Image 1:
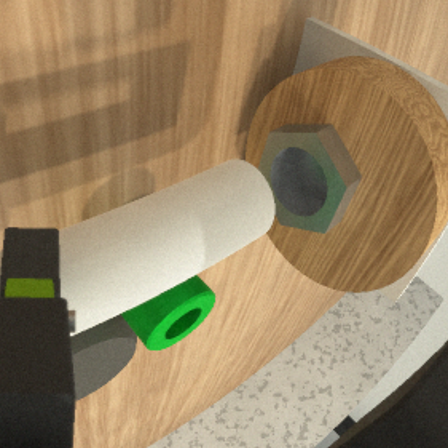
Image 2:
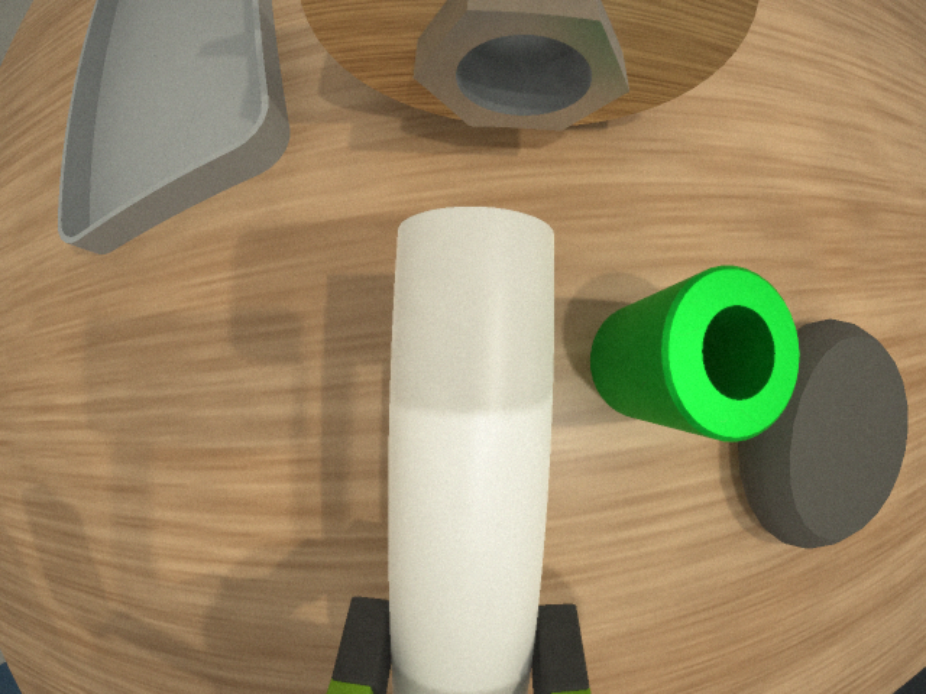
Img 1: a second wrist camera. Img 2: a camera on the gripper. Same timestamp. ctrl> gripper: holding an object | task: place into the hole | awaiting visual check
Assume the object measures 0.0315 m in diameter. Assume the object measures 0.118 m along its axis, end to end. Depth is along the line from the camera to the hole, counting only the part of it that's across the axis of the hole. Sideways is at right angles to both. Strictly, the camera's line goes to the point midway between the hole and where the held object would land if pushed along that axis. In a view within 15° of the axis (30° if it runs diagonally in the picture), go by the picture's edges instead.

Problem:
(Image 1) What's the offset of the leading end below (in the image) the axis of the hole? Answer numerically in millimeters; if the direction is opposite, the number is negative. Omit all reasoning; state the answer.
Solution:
-5
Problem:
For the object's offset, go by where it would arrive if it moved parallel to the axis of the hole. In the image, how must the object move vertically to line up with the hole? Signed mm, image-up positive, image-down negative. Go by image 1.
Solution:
-5 mm
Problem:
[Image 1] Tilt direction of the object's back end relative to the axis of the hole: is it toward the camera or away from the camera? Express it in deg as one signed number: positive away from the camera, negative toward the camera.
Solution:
0
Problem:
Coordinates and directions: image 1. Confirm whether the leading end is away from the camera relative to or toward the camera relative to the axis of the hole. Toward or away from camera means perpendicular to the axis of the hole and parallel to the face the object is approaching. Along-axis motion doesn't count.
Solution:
Toward
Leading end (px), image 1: [243, 198]
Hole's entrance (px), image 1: [297, 182]
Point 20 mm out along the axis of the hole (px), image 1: [269, 199]
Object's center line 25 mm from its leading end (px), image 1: [194, 224]
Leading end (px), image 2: [475, 235]
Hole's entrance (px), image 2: [524, 79]
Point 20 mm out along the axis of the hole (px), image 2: [526, 149]
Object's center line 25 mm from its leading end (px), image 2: [472, 358]
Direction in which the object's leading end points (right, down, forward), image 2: [0.03, -1.00, 0.06]
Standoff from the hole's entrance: 41 mm
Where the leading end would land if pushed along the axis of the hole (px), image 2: [479, 77]
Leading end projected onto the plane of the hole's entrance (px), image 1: [305, 163]
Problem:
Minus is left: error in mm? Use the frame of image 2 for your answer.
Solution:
-10 mm
